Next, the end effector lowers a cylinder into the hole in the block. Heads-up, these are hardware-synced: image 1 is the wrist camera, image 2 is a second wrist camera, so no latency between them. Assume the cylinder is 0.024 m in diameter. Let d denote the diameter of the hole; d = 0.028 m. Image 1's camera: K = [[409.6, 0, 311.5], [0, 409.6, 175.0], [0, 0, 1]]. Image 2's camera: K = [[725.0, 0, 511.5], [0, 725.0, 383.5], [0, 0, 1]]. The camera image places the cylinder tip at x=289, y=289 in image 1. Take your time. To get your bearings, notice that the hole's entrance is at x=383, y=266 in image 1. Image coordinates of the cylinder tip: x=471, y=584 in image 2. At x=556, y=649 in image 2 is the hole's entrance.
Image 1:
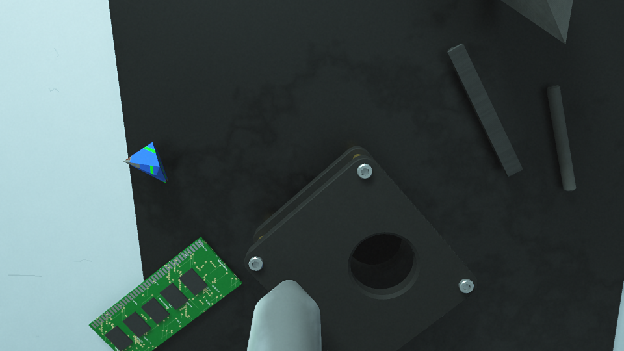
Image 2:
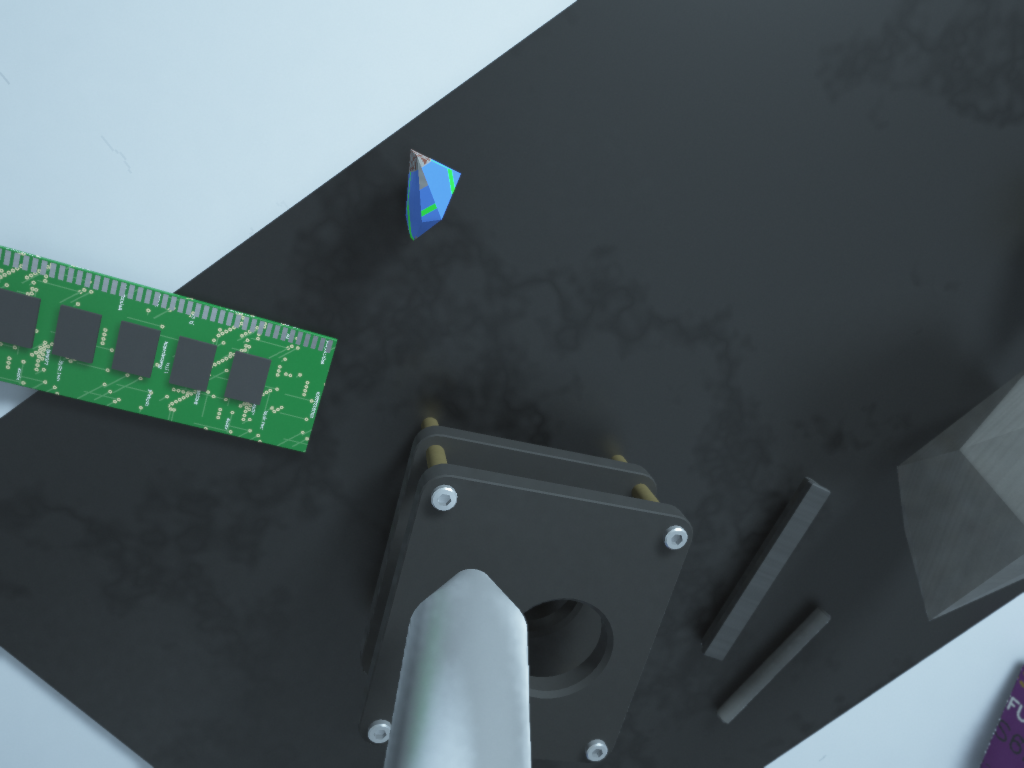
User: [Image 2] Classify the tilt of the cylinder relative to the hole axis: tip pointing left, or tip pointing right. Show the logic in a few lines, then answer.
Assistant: Tip at x=471, y=584
30 mm back along its center line: x=463, y=696
If it were straight, that would be at x=492, y=678
The difference has a component of 33.5 px left
At about 5.57 px/mm, that's 33.5 / 5.57 = 6.0 mm
Its tail end leans asin(6.0 / 30) = 12° that way, so its tip points right
So: Right
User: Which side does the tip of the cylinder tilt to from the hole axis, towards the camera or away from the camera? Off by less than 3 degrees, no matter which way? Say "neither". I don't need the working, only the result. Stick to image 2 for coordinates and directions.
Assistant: Towards
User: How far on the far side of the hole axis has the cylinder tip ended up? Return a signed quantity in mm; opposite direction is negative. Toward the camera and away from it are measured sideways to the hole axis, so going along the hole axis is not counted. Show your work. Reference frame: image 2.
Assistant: Image 2: tip at x=471, y=584, hole at x=556, y=649
Image 1: tip at x=289, y=289, hole at x=383, y=266
Let g be the gap along the axis, d the offset away from image 2's camera, and s the offset to the right in image 2
s ≈ -14.8 mm
In image 2 it looks -18.8 mm out along the axis: 0.65 g + 0.76 d + 0.04 s = -18.8
In image 1 it looks -37.4 mm across the axis (right is positive): 0.78 d + 0.63 s = -37.4
Solving: g = 14.1 mm, d = -36.0 mm
So: -36.0
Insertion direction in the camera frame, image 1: [0.01, -0.22, 0.98]
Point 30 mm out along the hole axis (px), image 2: x=588, y=738
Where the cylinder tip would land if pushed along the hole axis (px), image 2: x=463, y=550
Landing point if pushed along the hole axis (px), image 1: x=291, y=272
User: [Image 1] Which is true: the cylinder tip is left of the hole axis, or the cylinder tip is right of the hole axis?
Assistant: Left
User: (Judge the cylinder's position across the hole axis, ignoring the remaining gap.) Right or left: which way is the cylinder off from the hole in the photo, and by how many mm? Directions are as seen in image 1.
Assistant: Left, 39.1 mm
